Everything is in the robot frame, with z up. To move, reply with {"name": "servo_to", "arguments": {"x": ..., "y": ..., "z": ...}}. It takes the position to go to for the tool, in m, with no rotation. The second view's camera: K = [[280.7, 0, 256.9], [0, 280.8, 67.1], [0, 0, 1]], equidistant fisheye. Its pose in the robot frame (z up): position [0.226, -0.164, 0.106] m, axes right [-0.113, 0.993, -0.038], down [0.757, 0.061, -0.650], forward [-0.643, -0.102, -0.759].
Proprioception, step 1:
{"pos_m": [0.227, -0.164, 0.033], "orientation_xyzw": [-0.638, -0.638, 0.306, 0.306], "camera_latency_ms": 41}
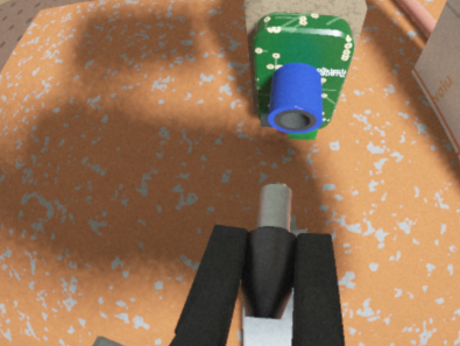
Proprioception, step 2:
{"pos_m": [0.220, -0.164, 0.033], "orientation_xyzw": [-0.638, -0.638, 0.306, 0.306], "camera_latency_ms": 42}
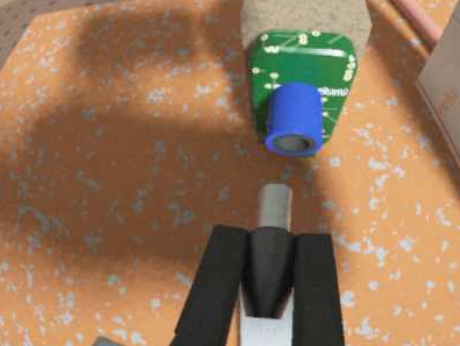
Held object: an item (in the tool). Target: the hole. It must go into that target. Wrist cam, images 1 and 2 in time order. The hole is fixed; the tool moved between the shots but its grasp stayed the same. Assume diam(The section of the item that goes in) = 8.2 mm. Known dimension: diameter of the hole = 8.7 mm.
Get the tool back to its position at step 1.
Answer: {"name": "servo_to", "arguments": {"x": 0.227, "y": -0.164, "z": 0.033}}
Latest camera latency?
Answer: 42 ms
